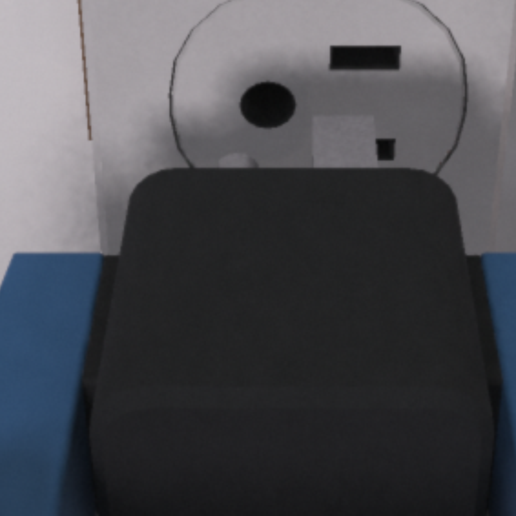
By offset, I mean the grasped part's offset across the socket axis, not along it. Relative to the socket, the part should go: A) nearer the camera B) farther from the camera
B
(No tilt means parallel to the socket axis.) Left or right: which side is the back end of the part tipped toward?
Left
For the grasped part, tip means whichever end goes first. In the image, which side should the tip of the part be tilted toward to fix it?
Left
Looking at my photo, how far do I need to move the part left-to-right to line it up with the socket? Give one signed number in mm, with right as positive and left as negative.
+3 mm
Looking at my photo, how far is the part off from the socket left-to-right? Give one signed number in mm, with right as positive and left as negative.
-3 mm
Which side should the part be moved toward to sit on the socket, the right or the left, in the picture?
right
